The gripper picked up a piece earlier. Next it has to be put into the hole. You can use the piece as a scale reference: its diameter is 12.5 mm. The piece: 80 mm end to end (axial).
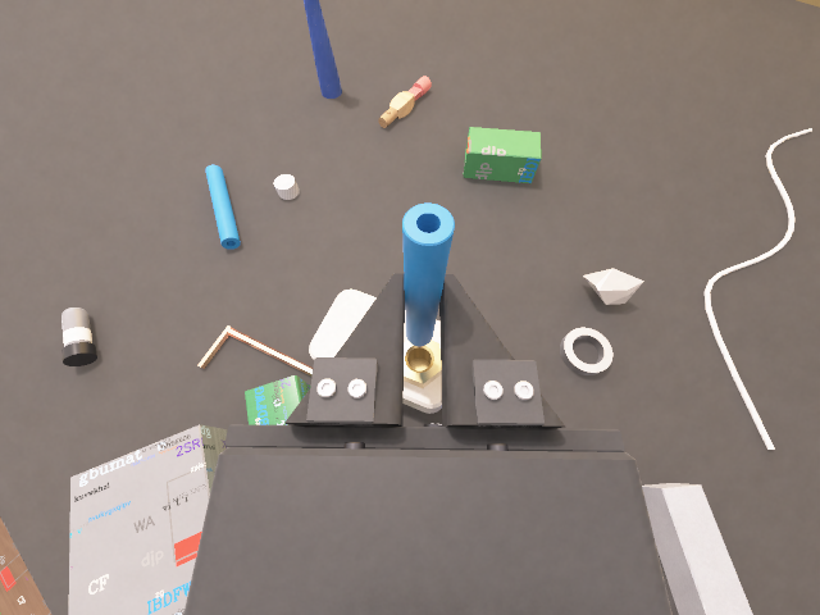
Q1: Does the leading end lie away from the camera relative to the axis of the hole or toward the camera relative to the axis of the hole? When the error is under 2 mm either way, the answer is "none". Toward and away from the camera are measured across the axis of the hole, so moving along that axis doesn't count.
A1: away
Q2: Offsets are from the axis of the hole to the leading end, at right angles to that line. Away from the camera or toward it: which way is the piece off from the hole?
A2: away
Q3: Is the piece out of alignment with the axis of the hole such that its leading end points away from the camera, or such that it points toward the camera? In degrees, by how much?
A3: 2° away
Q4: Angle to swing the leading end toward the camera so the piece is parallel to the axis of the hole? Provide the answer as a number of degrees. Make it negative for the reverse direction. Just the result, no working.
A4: 2
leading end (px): [419, 333]
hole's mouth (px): [419, 358]
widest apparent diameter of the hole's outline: 24 px
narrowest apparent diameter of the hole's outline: 23 px
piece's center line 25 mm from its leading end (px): [421, 312]
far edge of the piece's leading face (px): [419, 320]
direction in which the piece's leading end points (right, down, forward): [0.00, 0.40, 0.92]
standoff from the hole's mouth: 0.0284 m
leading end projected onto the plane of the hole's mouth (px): [419, 352]
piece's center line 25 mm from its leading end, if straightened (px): [420, 310]
